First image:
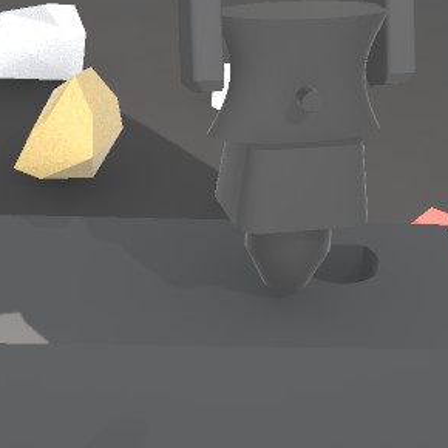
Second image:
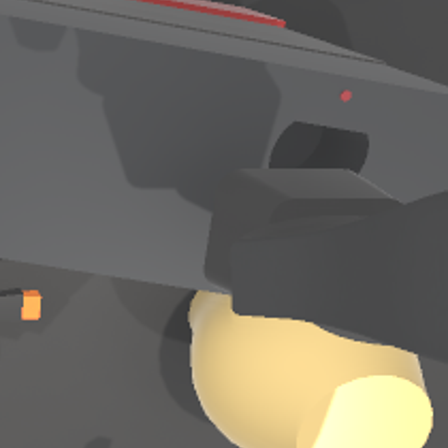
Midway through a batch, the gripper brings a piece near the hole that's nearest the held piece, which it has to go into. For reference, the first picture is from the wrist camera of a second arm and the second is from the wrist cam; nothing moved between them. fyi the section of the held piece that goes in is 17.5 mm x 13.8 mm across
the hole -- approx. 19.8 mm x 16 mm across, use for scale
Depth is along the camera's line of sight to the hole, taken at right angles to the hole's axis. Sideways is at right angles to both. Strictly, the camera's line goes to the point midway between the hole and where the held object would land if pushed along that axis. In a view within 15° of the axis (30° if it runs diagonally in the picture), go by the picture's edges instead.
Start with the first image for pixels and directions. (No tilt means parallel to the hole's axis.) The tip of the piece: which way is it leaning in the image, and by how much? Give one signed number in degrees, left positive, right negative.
-3°
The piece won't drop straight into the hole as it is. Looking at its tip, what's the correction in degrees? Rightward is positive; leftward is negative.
-3°
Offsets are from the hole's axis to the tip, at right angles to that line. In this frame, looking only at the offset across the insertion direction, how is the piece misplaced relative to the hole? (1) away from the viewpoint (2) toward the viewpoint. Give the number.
2
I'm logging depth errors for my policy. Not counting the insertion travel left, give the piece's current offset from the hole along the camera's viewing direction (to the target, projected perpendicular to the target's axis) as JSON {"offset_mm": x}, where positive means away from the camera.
{"offset_mm": -15.4}
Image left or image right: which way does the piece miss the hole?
Image left
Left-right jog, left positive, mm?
-9.9 mm
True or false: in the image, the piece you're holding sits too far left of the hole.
True
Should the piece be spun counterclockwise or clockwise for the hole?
Clockwise
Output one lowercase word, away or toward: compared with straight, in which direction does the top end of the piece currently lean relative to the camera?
away
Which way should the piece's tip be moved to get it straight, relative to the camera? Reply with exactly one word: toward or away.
away
